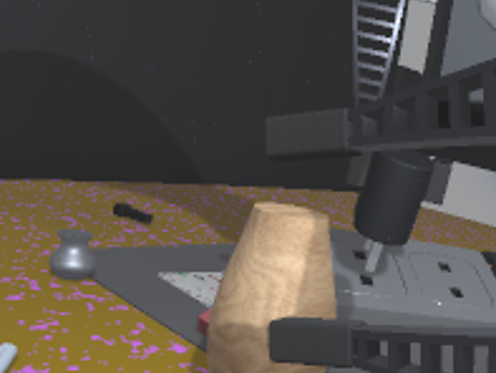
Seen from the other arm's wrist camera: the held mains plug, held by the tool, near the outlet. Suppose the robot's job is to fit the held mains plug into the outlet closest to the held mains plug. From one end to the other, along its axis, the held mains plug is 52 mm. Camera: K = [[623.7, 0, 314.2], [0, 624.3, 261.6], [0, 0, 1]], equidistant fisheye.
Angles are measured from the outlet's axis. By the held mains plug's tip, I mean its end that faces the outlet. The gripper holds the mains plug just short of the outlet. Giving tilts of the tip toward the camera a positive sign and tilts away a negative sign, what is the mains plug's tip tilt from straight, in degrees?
+5°
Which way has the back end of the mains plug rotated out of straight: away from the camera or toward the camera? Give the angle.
Away from the camera, 5°
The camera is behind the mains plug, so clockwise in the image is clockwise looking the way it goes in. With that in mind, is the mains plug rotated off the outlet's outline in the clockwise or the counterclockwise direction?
It's rotated off in the clockwise direction.
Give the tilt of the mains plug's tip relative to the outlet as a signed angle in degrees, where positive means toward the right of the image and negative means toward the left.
-3°
